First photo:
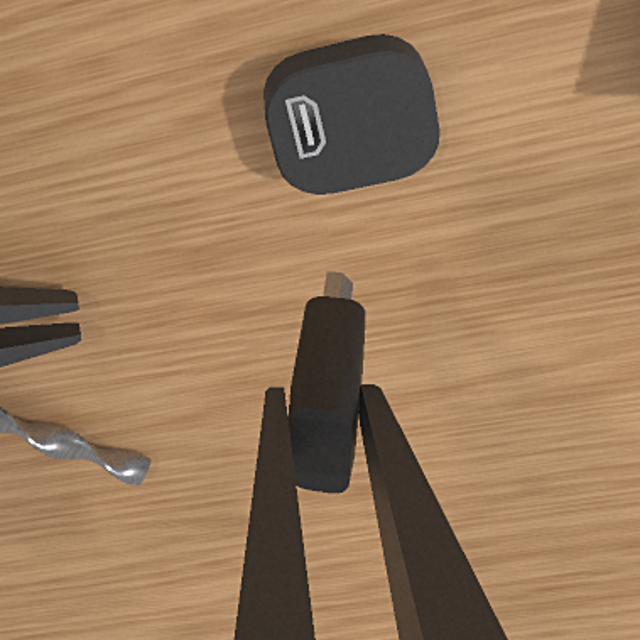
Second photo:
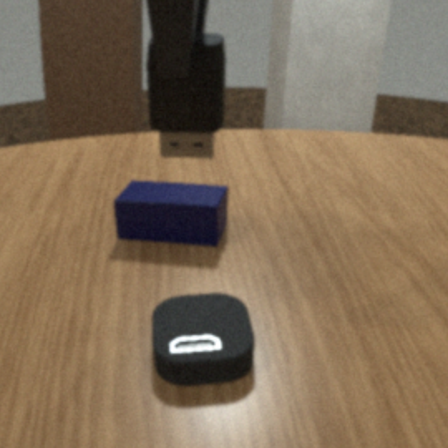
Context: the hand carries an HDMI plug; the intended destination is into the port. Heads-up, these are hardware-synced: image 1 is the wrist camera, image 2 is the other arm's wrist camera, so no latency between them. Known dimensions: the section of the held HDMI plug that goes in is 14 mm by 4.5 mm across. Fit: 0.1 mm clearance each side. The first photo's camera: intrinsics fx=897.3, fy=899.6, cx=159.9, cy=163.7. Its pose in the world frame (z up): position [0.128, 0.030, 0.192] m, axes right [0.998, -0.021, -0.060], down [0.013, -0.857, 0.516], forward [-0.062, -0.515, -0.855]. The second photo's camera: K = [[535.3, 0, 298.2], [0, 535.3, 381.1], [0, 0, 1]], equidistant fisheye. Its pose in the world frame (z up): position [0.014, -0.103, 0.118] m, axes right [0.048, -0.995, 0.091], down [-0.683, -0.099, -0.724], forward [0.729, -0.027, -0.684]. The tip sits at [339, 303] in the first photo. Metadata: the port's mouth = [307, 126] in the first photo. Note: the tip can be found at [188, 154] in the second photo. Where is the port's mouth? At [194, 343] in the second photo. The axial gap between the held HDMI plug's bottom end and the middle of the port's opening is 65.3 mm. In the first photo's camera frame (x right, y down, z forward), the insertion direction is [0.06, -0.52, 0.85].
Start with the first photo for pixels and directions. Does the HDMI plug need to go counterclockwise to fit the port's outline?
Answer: Yes

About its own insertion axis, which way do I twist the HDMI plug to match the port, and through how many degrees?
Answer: Counterclockwise, through 12.3 degrees.

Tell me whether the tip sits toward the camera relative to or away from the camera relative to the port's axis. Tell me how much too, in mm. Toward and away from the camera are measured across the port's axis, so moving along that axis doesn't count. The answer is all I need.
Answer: toward, 0.6 mm

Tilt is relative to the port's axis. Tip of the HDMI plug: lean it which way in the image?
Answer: Left
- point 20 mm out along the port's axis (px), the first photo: [314, 170]
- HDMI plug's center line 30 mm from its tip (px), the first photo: [321, 436]
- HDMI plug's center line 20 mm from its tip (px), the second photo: [186, 86]
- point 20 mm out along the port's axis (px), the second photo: [192, 293]
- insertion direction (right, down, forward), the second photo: [-0.09, 0.72, 0.68]
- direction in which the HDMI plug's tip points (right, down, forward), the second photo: [-0.10, 0.58, 0.81]
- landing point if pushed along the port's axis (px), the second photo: [193, 342]
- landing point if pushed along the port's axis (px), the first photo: [308, 123]
